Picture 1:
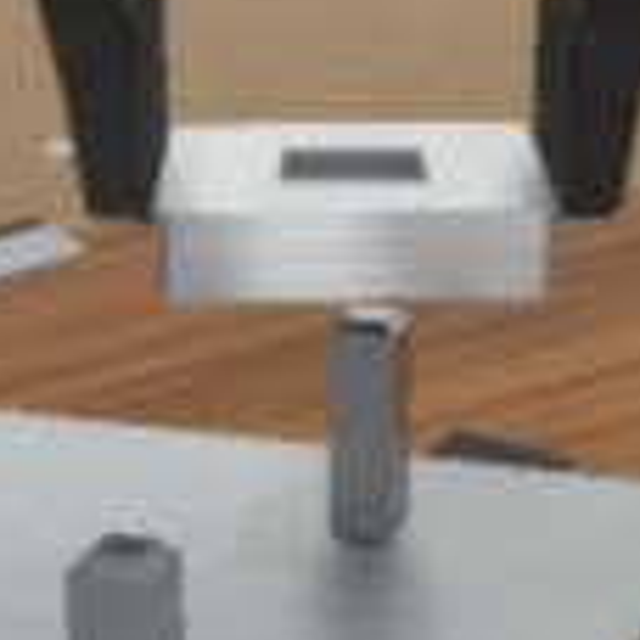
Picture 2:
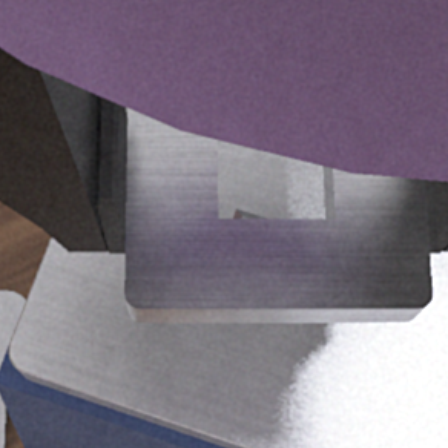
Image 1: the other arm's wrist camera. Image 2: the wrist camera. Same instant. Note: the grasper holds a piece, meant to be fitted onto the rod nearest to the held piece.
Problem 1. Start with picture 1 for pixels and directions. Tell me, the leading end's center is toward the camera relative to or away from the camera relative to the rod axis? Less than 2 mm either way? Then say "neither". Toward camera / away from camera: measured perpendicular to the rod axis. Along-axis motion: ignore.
toward
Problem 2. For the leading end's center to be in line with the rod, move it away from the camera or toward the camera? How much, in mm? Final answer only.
away, 4.4 mm
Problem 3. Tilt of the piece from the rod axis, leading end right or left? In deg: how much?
0.0 degrees
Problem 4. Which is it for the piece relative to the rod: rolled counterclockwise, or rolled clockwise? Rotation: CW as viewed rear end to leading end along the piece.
counterclockwise
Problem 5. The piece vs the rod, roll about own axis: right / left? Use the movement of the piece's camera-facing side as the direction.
right
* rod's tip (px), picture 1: (369, 312)
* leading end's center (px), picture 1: (352, 248)
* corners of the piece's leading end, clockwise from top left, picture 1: (176, 204), (521, 202), (556, 300), (155, 303)
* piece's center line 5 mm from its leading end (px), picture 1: (352, 199)
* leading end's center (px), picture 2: (270, 186)
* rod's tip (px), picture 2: (252, 236)
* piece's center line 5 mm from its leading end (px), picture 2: (273, 173)
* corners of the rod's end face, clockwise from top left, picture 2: (242, 216), (273, 226), (263, 255), (232, 245)
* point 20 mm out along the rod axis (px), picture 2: (263, 186)
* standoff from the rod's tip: 7.9 mm
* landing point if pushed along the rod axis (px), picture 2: (265, 206)
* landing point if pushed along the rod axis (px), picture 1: (352, 325)
